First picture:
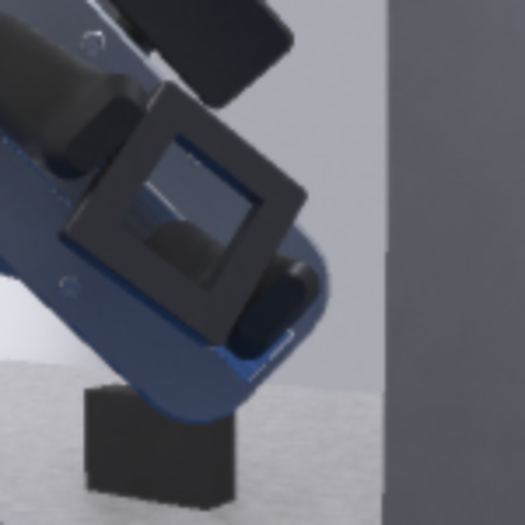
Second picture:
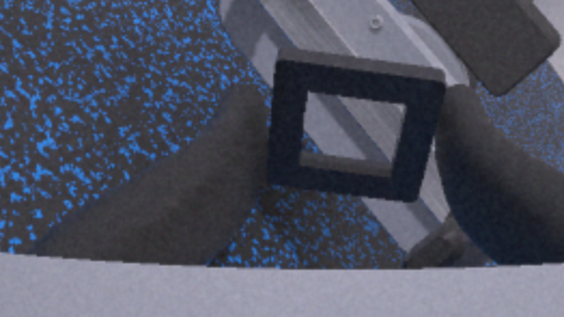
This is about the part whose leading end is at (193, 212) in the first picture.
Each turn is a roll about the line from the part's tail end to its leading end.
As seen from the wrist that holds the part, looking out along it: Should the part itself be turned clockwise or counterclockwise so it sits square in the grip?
Counterclockwise
